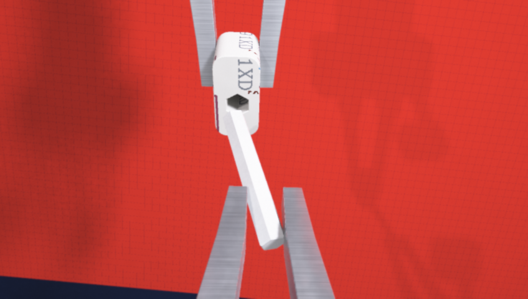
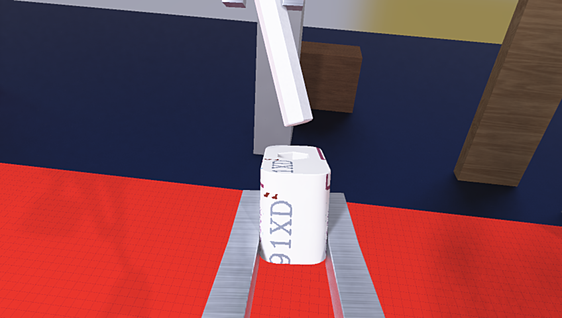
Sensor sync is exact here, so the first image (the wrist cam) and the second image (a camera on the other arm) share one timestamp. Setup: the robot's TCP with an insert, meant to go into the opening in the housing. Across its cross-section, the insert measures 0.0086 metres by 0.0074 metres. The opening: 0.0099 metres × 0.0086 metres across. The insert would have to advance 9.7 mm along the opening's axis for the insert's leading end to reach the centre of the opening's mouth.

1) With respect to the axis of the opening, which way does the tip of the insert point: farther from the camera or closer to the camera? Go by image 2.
closer
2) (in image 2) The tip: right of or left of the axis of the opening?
right
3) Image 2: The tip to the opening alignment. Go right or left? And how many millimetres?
1 mm left
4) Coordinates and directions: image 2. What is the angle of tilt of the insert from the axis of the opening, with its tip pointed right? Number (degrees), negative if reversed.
15
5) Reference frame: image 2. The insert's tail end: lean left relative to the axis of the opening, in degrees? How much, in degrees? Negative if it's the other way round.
15
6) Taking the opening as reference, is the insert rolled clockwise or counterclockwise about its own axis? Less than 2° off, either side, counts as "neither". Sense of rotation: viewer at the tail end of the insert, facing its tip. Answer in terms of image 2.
counterclockwise
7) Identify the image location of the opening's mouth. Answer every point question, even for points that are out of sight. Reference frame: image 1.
(237, 105)
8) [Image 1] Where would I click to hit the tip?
(233, 116)
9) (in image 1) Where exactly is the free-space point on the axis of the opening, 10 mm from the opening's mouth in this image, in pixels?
(236, 119)
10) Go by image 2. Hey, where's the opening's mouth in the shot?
(293, 155)
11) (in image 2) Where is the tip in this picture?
(298, 123)
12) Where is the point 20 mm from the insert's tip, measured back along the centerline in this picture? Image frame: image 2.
(282, 56)
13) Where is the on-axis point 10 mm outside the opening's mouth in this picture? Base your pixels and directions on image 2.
(294, 121)
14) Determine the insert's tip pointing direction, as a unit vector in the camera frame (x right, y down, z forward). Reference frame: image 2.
[0.23, 0.97, -0.02]
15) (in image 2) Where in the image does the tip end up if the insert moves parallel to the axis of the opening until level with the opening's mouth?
(297, 156)
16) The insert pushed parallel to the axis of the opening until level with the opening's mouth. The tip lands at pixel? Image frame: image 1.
(234, 103)
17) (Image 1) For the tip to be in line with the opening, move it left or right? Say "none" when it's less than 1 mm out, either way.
right
